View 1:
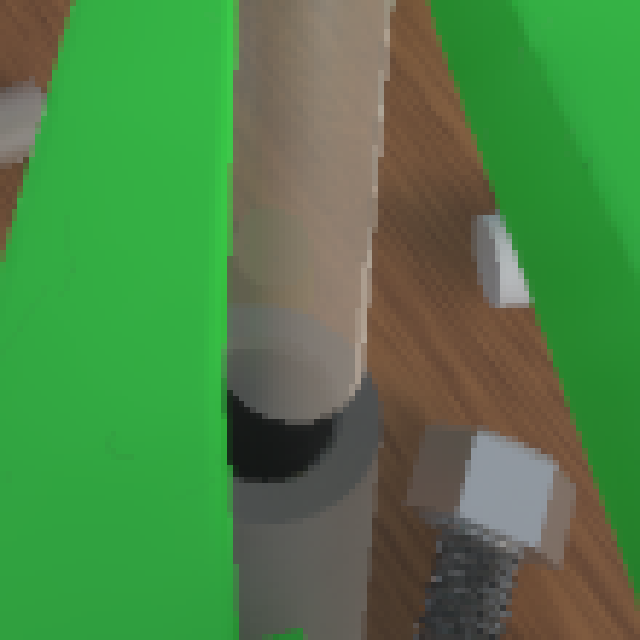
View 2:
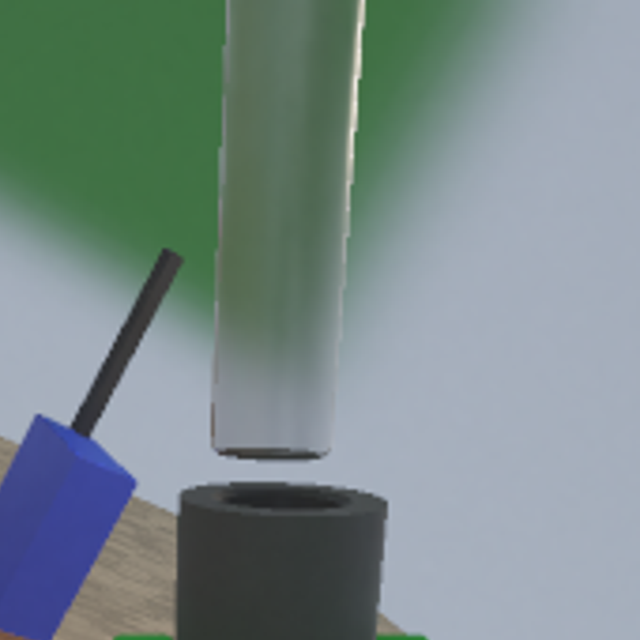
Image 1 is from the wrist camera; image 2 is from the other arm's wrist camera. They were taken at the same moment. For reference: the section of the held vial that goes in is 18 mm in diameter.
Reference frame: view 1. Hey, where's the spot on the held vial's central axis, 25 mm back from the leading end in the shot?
x=296, y=220
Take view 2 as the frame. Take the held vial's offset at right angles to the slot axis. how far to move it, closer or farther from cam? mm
closer, 3.9 mm
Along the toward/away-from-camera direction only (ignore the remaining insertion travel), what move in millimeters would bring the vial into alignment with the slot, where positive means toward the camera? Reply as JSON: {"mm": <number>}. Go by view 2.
{"mm": 3.9}
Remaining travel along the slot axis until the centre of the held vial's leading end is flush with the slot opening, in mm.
5.8 mm
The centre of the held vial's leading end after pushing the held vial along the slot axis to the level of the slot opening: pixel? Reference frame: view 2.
x=268, y=493
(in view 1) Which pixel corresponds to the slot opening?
x=258, y=406
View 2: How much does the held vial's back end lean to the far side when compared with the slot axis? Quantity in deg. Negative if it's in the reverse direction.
0
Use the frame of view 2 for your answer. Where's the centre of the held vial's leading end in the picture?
x=270, y=454
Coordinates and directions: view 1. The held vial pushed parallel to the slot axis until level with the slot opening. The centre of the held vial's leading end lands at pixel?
x=288, y=391
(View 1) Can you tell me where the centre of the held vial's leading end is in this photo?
x=289, y=361
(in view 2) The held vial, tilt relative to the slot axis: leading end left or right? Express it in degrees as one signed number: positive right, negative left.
0
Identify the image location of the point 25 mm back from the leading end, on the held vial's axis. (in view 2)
x=280, y=276
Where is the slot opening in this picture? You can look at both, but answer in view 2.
x=282, y=497
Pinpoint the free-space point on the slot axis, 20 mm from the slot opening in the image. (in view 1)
x=262, y=298
